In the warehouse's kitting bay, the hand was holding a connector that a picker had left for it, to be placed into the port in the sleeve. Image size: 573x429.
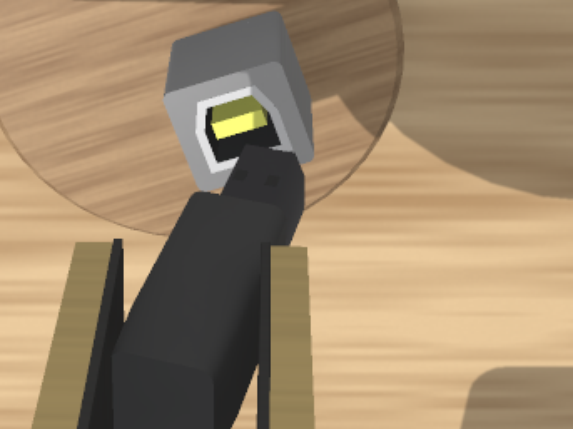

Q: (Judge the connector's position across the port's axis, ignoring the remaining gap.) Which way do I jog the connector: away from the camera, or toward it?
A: away
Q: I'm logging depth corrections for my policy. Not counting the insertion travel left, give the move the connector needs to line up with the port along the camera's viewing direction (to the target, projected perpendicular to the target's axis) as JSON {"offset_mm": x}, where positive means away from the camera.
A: {"offset_mm": 1.8}
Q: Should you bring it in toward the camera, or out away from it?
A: Out away from it
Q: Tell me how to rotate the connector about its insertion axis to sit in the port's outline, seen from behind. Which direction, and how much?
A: Counterclockwise, 20 degrees
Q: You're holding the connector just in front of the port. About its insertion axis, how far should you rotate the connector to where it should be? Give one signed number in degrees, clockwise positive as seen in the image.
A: -20°
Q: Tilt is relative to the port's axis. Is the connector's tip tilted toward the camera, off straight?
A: Yes.
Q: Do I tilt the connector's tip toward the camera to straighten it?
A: No.
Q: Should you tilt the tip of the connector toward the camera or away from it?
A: away
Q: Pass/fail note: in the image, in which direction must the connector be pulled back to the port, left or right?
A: Left
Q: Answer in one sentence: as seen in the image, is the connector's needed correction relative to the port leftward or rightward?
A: Its needed correction is leftward.
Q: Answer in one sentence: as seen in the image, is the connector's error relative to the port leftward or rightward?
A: Its error is rightward.
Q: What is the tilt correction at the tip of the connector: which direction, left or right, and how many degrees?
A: Left, 15°
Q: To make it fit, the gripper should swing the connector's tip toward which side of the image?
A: Left
